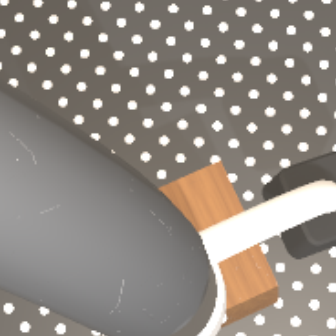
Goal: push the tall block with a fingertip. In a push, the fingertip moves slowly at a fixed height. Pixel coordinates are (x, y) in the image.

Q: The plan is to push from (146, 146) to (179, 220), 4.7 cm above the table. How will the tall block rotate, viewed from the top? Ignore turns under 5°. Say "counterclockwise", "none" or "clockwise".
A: counterclockwise
